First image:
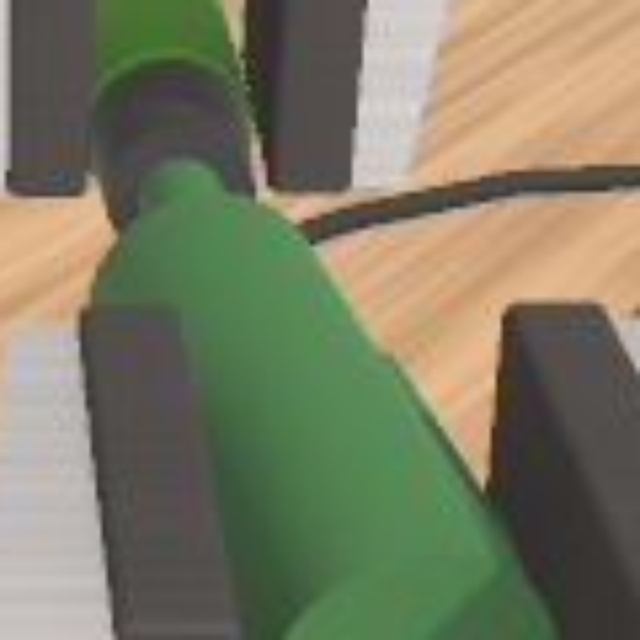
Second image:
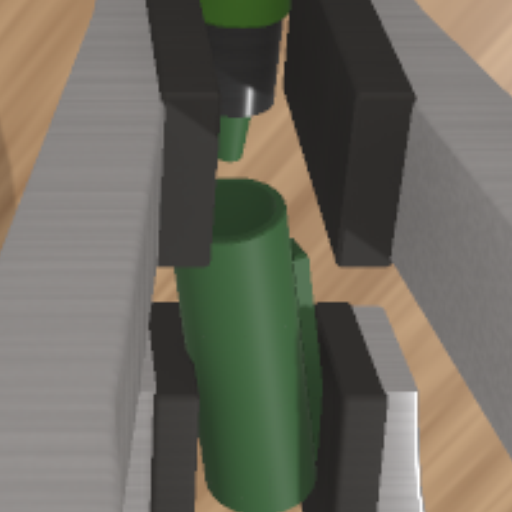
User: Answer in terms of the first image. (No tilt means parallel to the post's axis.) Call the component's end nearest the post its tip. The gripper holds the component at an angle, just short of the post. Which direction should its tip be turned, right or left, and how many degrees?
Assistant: Right, 9 degrees
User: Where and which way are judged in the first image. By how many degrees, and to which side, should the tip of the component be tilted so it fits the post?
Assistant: 9° to the right
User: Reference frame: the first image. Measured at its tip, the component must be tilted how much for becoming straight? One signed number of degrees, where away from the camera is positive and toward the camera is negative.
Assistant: +4°
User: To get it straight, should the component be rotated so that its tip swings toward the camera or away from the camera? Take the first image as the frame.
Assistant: Away from the camera
